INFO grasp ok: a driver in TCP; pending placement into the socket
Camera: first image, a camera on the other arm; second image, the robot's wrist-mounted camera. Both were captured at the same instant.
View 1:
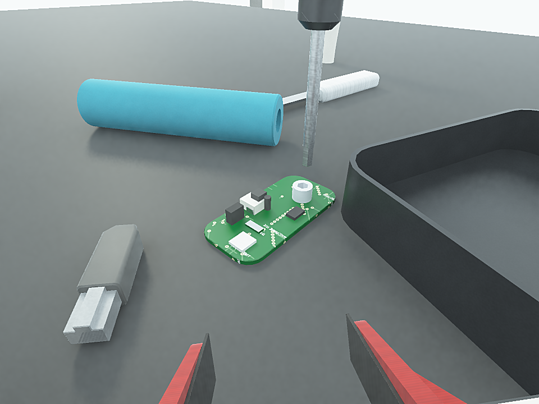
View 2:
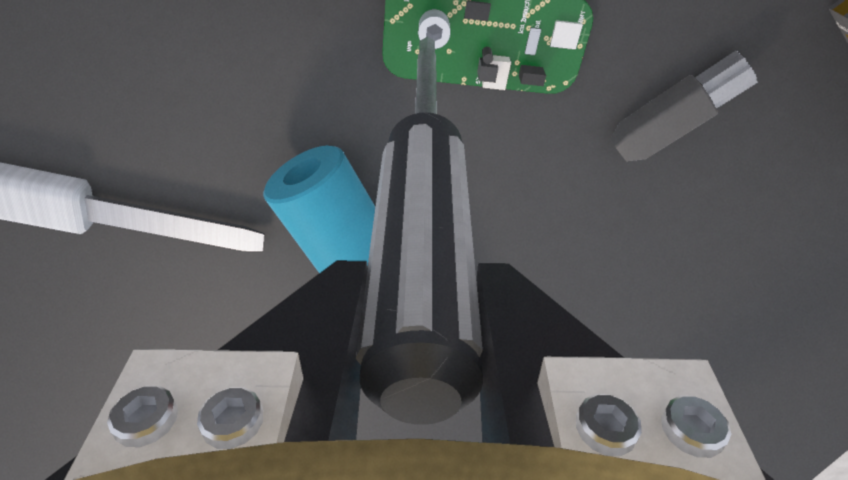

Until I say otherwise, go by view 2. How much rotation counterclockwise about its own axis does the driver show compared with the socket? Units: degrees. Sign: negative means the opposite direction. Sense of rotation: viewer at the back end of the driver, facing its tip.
5

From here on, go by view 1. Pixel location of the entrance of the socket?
[302, 185]

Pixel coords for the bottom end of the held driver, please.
[307, 164]

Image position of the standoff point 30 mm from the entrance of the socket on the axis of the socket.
[307, 130]

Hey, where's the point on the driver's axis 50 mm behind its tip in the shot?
[316, 54]

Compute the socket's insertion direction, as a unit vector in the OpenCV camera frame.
[-0.01, 0.81, 0.58]

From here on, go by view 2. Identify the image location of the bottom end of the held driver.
[427, 44]

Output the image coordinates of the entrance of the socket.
[434, 32]

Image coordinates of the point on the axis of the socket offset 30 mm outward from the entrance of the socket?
[434, 69]

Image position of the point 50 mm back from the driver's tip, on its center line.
[425, 120]

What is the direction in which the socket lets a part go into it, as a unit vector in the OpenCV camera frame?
[0.01, -0.64, 0.77]

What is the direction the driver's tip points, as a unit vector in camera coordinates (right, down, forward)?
[0.01, -0.64, 0.77]

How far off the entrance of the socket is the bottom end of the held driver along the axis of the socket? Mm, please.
11.4 mm

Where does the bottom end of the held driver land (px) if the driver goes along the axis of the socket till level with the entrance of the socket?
[427, 32]

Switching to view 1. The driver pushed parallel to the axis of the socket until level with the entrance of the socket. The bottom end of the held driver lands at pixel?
[305, 183]

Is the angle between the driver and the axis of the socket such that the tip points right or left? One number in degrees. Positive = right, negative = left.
0
